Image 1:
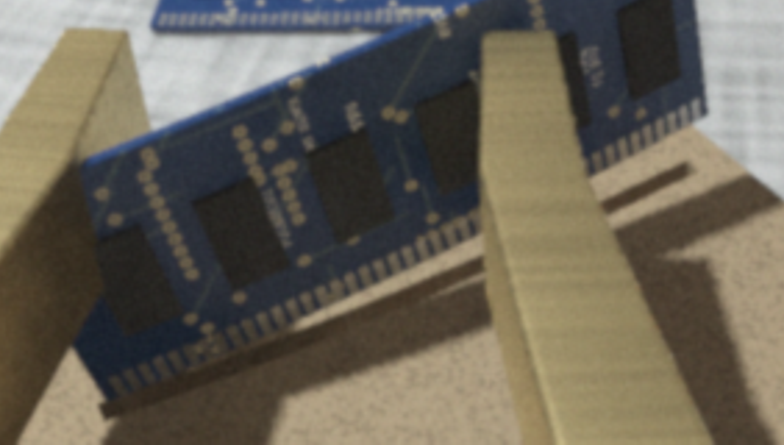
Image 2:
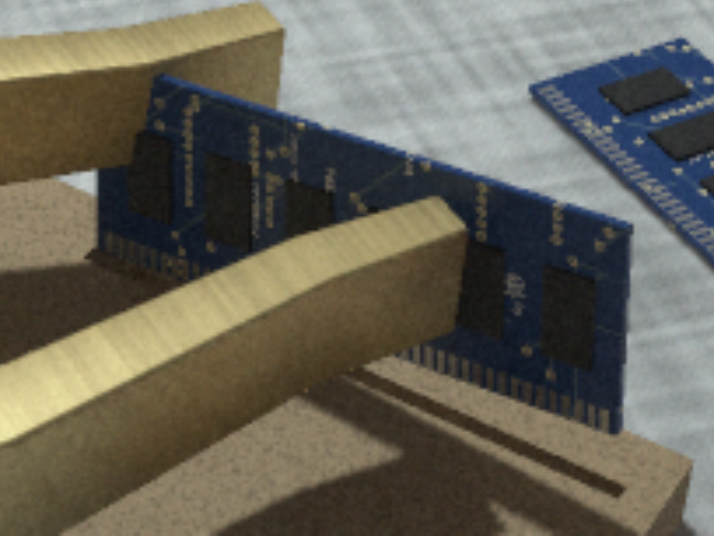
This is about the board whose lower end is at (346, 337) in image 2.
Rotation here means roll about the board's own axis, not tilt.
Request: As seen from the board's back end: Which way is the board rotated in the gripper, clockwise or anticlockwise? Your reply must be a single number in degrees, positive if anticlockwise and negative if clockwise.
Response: 28
